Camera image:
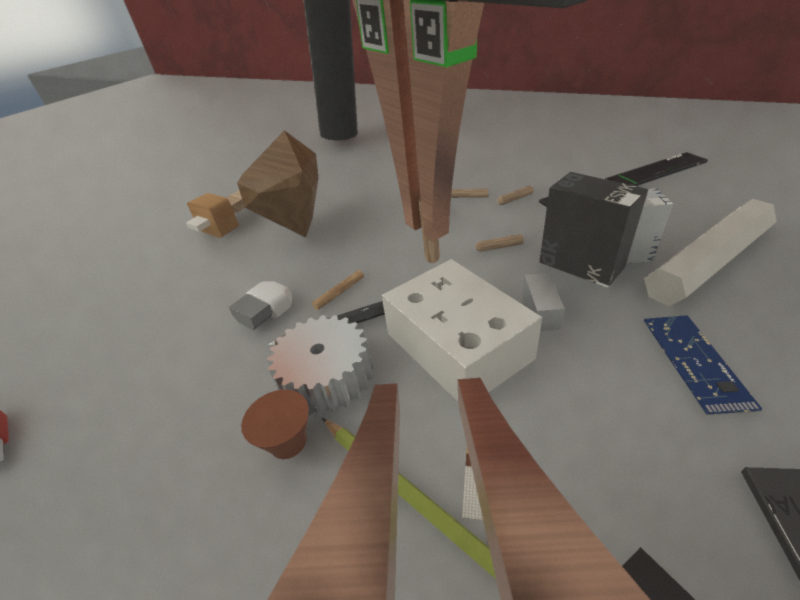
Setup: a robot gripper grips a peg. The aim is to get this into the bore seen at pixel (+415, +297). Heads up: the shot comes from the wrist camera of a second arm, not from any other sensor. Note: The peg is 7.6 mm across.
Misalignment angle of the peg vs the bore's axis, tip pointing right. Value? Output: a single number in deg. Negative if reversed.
1

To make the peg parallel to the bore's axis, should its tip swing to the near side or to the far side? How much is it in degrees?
1 deg to the far side
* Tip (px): (432, 261)
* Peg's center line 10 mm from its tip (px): (431, 245)
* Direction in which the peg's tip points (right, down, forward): [0.12, 0.76, 0.64]
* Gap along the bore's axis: 21.1 mm
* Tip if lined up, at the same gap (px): (412, 265)
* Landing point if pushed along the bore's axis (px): (434, 294)
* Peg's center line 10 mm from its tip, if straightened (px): (431, 245)
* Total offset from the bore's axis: 10.5 mm
